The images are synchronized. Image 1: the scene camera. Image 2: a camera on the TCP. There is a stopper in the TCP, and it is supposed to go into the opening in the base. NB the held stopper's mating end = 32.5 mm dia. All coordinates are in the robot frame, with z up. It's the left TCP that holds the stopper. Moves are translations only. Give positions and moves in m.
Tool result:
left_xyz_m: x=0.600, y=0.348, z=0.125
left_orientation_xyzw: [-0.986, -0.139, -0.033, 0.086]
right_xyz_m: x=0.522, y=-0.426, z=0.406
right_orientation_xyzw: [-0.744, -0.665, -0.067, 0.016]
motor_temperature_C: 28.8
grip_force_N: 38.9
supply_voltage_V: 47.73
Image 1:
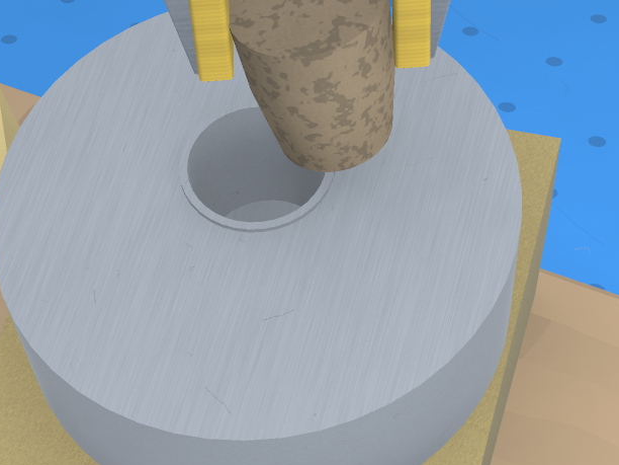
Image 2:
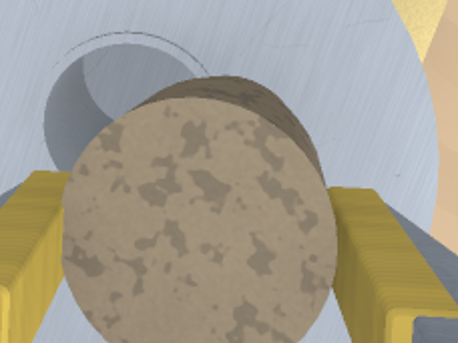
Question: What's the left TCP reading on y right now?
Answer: 0.348
